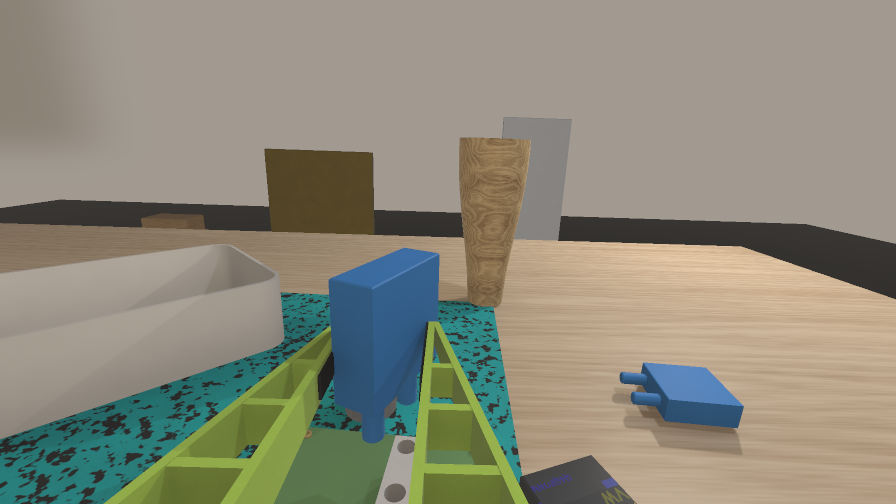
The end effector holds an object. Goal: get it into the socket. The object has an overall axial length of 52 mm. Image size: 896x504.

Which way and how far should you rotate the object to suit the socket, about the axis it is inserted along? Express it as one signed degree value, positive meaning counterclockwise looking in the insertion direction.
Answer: +20°

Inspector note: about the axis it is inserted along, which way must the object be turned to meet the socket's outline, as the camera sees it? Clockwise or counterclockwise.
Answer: counterclockwise

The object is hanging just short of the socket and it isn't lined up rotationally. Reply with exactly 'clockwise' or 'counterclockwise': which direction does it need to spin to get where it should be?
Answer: counterclockwise

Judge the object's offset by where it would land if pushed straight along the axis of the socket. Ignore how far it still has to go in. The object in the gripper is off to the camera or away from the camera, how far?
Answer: To the camera, 0.8 mm.

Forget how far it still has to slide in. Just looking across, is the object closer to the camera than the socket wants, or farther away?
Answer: closer

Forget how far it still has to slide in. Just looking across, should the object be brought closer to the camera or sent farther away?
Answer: farther away

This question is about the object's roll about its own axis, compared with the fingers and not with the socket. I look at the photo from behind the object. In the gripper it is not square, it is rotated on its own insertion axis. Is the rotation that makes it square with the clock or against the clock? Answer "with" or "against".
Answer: against

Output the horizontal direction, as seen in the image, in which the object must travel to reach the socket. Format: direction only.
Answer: right
